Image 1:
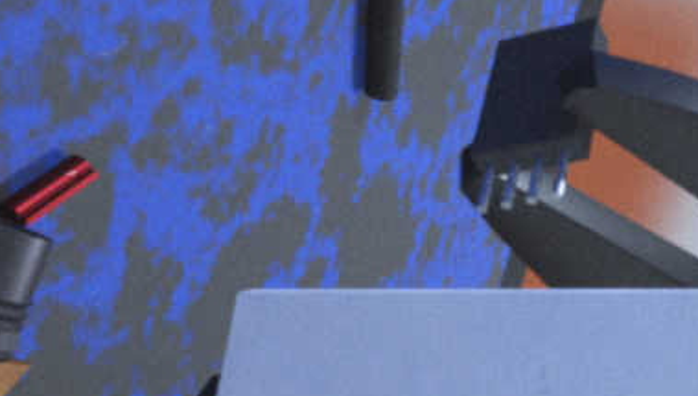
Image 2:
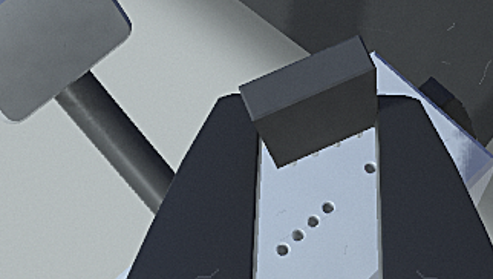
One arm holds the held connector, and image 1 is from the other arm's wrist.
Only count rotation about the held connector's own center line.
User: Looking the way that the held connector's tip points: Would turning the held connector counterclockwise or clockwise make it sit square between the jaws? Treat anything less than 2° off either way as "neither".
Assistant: clockwise
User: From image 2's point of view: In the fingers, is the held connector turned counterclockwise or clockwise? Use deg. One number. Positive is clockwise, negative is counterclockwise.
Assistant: -24
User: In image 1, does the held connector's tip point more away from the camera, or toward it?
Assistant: toward
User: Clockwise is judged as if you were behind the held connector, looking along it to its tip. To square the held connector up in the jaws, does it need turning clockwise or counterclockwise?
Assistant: clockwise
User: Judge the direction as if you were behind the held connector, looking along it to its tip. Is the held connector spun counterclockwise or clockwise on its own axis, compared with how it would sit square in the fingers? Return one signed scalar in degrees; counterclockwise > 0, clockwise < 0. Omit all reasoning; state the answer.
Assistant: 24
